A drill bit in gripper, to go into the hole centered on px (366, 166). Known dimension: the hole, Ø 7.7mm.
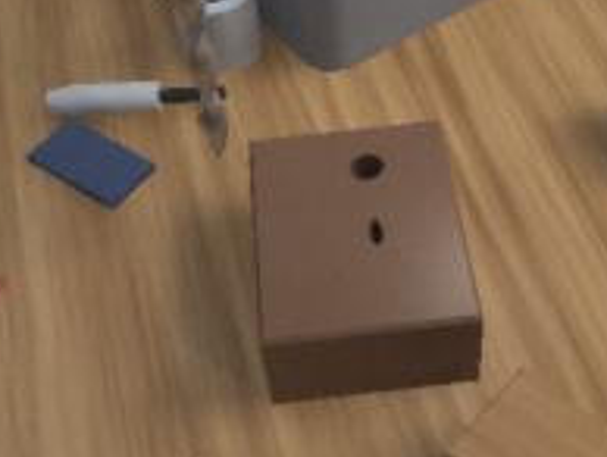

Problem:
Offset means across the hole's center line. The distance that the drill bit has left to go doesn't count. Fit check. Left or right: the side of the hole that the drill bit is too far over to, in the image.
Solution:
Left

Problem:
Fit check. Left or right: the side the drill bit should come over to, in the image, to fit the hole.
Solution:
Right

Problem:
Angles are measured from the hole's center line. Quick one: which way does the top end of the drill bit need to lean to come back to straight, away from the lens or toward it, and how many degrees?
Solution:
Away from the lens, 2°

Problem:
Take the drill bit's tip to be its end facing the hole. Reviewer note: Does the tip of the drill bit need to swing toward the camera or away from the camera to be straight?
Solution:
The tip needs to swing 2° toward the camera.

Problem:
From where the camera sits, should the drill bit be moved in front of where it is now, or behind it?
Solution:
in front

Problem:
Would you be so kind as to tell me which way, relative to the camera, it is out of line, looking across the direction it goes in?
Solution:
Away from the camera

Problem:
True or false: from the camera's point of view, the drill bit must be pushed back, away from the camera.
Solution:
False
